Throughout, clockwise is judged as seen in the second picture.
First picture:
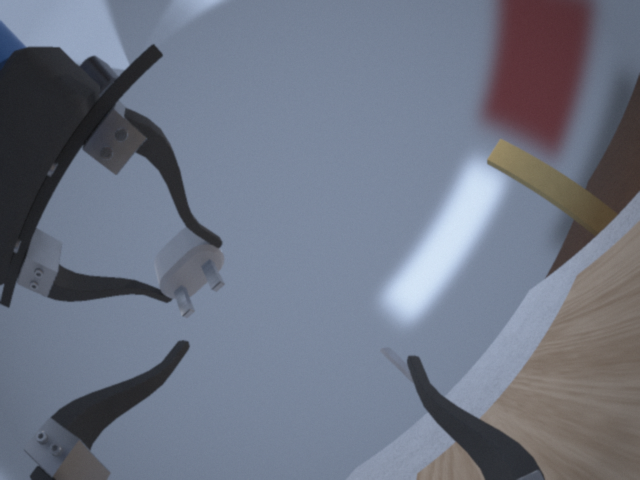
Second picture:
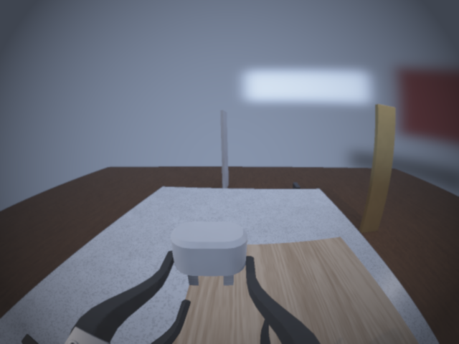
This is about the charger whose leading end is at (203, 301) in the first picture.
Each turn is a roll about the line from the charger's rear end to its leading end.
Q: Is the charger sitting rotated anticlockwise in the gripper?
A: yes
